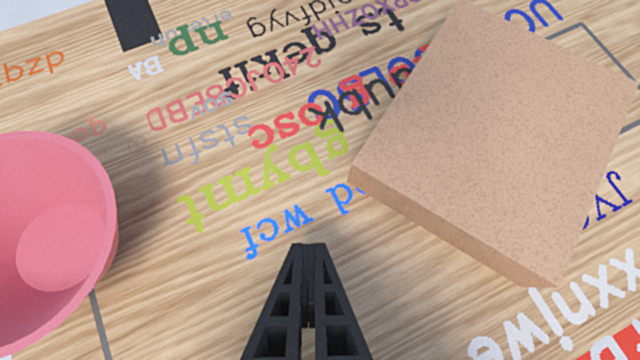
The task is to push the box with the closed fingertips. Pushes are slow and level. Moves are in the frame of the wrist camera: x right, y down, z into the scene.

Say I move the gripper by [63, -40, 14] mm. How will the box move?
It slides along with almost no turn.

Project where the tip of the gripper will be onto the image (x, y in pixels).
[441, 165]

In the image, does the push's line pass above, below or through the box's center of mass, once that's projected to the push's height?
Through it

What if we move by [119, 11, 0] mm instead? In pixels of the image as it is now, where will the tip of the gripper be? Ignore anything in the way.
[582, 281]
